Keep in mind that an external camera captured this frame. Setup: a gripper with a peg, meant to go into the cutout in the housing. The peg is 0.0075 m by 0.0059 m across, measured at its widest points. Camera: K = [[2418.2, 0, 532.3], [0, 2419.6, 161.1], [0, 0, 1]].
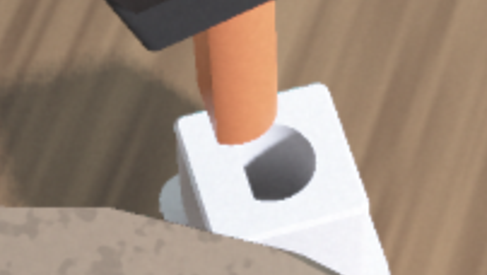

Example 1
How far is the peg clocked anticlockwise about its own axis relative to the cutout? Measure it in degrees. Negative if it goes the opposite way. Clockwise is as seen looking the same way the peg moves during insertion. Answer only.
0
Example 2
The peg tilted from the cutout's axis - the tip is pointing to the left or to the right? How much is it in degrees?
0 deg
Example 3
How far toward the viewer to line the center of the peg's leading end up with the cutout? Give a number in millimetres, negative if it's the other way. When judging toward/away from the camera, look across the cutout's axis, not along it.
-1.6
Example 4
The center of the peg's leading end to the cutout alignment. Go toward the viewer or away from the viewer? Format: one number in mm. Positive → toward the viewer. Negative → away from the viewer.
-1.6
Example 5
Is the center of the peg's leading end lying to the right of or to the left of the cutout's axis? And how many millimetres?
Left, 2.9 mm
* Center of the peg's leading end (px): [232, 106]
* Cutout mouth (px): [270, 162]
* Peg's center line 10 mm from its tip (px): [227, 37]
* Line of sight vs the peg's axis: 33 deg
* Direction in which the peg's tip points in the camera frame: [-0.07, 0.52, 0.85]
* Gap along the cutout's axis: 11.6 mm
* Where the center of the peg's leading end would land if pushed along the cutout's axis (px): [237, 179]
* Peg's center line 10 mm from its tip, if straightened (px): [227, 37]
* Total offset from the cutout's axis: 3.3 mm
